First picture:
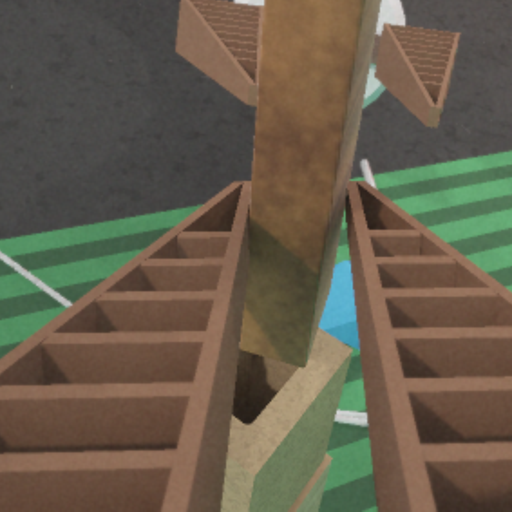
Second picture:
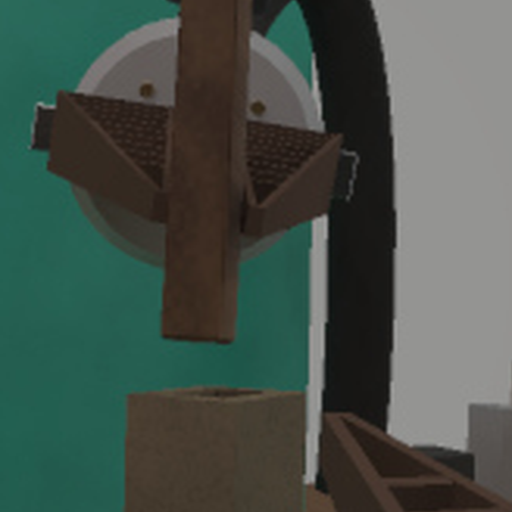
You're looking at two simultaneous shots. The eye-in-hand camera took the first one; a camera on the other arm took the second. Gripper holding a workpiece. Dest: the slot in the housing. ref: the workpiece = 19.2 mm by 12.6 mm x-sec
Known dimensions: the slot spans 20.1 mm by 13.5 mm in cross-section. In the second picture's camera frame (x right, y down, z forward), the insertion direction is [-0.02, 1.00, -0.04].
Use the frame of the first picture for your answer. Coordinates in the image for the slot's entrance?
(253, 368)

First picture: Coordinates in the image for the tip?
(287, 319)

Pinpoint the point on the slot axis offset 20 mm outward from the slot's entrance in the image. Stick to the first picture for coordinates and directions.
(264, 299)

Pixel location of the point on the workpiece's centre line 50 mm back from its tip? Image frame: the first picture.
(313, 113)

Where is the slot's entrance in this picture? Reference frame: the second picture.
(219, 393)

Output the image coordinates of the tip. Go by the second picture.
(198, 341)

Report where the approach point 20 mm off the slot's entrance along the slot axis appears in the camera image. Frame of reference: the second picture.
(222, 300)

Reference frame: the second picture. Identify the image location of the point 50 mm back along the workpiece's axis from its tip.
(211, 111)

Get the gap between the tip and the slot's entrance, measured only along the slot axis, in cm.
1.1 cm

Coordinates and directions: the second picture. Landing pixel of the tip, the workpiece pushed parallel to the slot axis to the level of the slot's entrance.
(197, 394)

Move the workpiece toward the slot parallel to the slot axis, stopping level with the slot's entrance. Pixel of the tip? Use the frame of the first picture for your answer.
(280, 355)

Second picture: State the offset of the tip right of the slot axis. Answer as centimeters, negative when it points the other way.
-0.5

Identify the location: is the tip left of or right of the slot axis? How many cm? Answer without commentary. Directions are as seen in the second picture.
Left, 0.5 cm

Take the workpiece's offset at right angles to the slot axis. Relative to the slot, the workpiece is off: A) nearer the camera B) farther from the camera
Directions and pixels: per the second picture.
A

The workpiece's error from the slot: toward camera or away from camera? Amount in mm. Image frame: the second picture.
Toward camera, 4 mm.

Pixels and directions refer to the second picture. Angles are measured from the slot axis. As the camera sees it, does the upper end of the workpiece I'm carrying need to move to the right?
No

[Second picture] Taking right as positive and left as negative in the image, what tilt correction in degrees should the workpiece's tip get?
2°

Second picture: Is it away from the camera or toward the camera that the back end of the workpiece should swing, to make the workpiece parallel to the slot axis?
Toward

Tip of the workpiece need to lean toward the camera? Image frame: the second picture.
No

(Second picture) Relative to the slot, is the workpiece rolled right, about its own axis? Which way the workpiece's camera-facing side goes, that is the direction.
Yes

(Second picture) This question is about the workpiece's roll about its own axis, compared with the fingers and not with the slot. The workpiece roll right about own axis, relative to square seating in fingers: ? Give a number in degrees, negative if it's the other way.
-16
